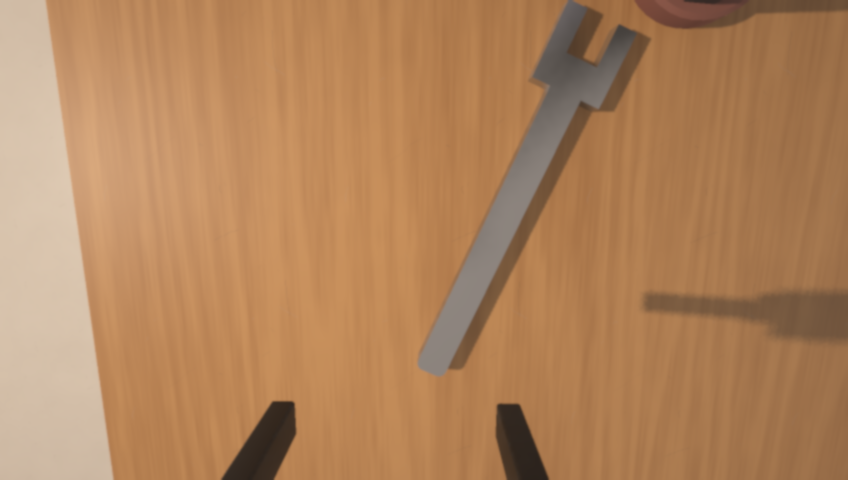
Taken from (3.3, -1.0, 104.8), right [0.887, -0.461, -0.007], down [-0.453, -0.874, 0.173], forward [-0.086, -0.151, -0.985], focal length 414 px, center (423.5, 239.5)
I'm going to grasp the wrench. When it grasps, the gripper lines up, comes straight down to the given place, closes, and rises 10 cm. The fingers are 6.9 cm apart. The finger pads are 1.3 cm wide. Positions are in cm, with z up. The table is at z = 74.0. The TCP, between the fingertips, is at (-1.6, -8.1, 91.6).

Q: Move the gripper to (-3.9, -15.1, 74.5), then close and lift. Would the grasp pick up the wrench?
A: No

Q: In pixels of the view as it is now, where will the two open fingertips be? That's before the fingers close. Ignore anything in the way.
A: (384, 370) and (472, 371)

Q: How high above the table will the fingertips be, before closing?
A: 0.5 cm

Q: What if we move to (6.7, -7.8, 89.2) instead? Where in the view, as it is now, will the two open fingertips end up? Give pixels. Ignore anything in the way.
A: (495, 283) and (674, 285)

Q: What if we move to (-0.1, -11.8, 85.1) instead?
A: (396, 386) and (530, 387)

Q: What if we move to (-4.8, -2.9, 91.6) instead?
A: (135, 328) and (340, 330)

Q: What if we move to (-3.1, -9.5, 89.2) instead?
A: (300, 421) and (466, 423)
